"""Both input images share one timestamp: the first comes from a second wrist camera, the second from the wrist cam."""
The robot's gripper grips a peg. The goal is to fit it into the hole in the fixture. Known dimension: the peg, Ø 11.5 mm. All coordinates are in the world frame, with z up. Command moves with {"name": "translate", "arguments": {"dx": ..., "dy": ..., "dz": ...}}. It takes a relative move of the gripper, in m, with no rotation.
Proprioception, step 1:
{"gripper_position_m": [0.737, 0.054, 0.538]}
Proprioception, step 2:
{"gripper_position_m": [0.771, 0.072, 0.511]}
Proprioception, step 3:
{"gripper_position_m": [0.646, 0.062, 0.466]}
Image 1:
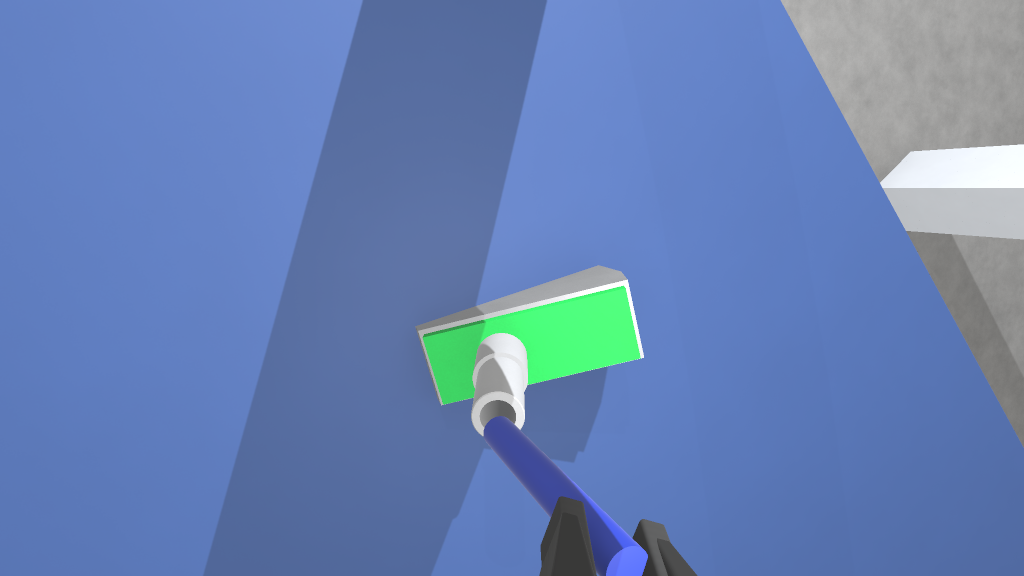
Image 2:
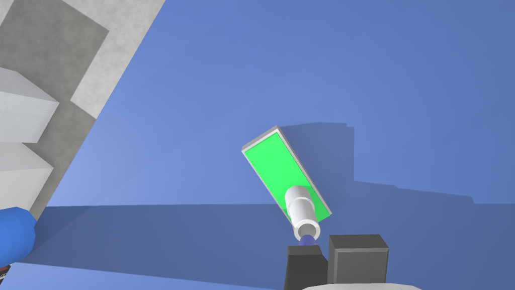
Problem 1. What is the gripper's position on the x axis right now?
0.646 m
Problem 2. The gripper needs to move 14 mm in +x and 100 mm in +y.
{"name": "translate", "arguments": {"dx": 0.014, "dy": 0.100, "dz": 0.000}}
